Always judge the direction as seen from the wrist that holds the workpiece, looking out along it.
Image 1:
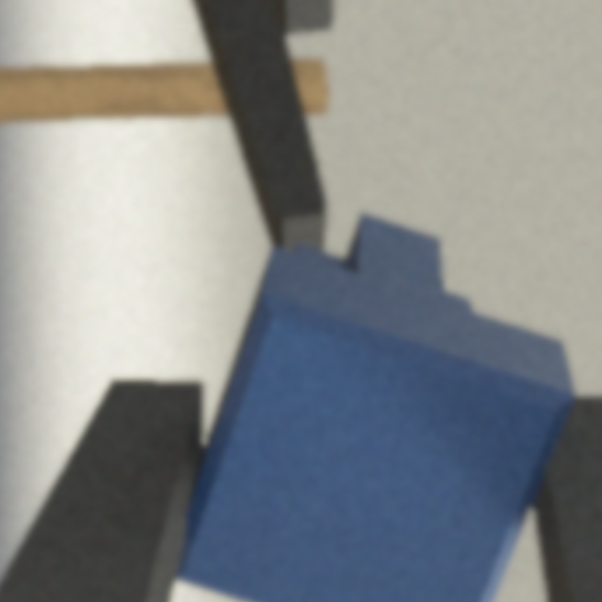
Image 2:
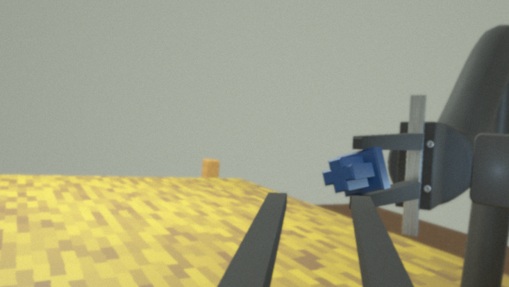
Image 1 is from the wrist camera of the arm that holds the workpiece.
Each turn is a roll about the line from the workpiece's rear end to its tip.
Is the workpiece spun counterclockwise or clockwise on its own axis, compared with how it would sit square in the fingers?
clockwise
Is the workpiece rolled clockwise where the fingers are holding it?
yes
